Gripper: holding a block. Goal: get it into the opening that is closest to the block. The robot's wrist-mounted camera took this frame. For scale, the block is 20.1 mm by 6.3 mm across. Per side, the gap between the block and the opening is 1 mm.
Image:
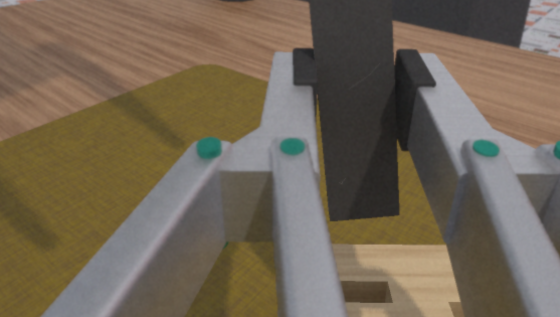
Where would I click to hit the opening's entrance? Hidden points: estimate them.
[355, 291]

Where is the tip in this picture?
[363, 213]

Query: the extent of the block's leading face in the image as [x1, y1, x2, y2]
[330, 205, 397, 221]

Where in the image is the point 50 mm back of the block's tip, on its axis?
[352, 49]

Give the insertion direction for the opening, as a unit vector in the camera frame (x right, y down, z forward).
[-0.01, 0.91, 0.41]

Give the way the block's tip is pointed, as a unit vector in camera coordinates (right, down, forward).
[0.11, 0.94, 0.31]

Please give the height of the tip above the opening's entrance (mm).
30.2 mm

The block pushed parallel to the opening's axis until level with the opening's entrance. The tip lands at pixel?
[355, 288]

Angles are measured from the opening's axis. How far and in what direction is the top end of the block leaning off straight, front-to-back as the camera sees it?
4° away from the camera

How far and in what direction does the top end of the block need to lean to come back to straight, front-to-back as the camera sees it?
4° toward the camera

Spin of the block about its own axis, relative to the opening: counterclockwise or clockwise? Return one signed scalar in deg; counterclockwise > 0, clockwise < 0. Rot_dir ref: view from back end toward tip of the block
0

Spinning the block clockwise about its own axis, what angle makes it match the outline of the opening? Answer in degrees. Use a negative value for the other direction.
0

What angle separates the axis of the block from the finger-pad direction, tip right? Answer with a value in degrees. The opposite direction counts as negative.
+7

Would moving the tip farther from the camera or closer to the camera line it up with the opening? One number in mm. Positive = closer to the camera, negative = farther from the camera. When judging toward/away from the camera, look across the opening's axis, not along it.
+1.3

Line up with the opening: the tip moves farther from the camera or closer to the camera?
closer

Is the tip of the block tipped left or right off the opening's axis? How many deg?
right, 8°

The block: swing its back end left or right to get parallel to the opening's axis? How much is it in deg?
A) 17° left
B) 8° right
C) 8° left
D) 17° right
B
